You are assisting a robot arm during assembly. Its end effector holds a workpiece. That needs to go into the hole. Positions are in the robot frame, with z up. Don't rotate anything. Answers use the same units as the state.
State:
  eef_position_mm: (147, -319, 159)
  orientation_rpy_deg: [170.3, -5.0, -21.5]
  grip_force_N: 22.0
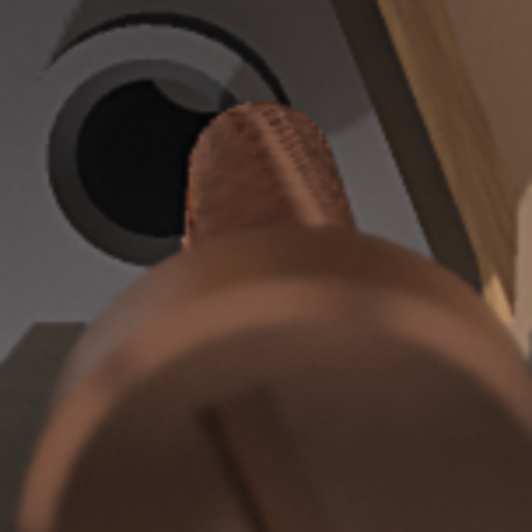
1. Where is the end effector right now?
(147, -319, 159)
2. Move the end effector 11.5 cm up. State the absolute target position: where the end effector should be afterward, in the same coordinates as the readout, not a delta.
(147, -319, 274)
